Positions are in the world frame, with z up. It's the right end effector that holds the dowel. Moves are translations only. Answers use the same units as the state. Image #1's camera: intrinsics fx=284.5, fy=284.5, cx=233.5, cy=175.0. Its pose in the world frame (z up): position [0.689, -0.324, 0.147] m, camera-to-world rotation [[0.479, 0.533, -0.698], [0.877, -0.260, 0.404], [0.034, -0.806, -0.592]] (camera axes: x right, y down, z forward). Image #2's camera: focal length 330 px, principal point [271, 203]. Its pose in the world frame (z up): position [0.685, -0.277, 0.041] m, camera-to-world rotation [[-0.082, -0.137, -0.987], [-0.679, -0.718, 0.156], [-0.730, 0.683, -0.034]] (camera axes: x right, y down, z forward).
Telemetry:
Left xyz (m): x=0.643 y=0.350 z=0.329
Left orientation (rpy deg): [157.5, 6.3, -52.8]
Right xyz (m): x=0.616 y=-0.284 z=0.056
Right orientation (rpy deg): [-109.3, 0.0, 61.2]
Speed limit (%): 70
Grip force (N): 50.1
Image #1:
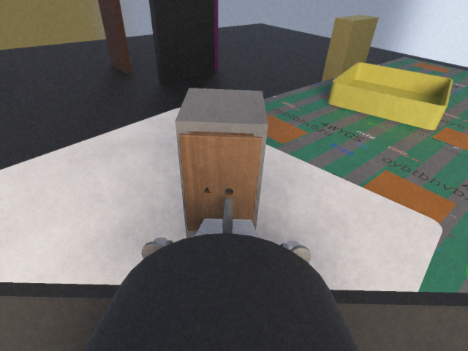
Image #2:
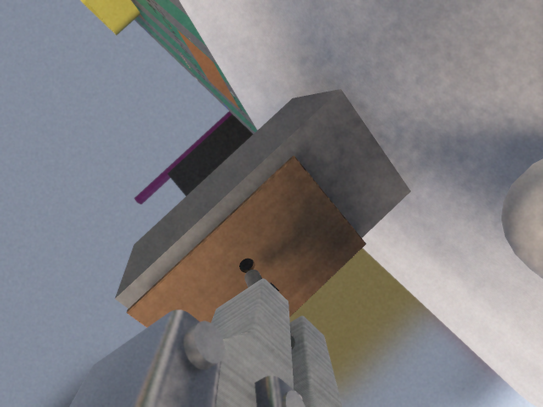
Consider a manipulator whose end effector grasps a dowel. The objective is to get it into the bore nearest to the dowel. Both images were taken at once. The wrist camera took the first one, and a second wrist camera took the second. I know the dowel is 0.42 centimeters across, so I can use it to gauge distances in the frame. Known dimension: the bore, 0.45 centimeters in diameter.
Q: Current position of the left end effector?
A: x=0.643 y=0.350 z=0.329
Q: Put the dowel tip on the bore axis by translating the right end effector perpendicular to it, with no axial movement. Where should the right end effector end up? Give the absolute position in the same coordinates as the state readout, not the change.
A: x=0.616 y=-0.284 z=0.056
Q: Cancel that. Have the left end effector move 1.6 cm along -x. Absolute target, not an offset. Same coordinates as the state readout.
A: x=0.627 y=0.350 z=0.329
